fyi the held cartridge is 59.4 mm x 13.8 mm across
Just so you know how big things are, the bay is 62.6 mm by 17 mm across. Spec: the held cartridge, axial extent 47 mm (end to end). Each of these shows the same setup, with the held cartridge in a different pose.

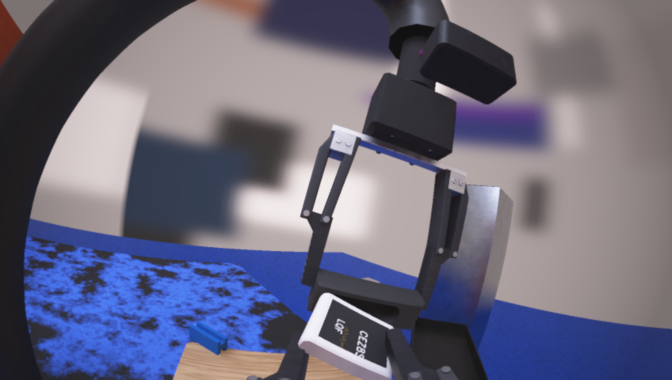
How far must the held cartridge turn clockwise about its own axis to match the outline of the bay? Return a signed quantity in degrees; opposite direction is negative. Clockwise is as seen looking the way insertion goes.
-12

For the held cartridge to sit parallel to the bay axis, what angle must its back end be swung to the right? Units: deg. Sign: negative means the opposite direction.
14

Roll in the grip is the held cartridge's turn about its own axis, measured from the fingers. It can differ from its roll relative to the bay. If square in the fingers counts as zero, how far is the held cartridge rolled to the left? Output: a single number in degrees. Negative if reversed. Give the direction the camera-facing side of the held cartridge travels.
-32

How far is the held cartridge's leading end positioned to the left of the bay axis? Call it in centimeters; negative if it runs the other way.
0.27

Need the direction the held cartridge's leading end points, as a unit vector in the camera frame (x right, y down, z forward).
[0.21, -0.20, 0.96]

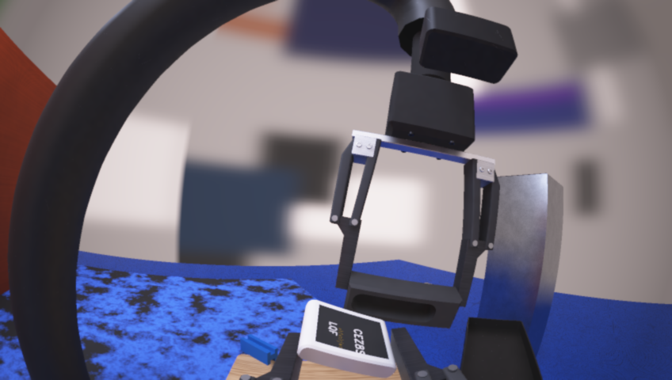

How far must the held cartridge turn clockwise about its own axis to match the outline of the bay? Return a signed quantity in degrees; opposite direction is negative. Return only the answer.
-13

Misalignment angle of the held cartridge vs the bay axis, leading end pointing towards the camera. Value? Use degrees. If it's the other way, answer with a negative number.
1

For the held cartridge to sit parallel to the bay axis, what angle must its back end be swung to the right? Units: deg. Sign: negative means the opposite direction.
-9

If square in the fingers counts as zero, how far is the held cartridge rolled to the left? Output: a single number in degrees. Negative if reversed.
-25

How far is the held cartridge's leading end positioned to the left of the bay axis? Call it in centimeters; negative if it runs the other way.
3.39

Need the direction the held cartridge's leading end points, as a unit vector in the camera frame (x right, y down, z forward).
[0.00, -0.16, 0.99]
